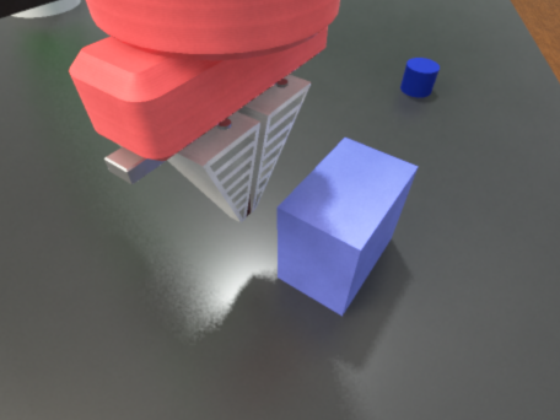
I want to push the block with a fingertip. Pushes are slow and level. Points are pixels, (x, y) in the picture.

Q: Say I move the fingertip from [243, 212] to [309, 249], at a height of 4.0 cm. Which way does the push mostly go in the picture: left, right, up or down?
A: right

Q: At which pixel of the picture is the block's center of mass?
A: [343, 225]

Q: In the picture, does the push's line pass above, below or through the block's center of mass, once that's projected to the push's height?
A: Below it

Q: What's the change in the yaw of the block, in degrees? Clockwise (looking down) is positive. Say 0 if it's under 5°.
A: -29
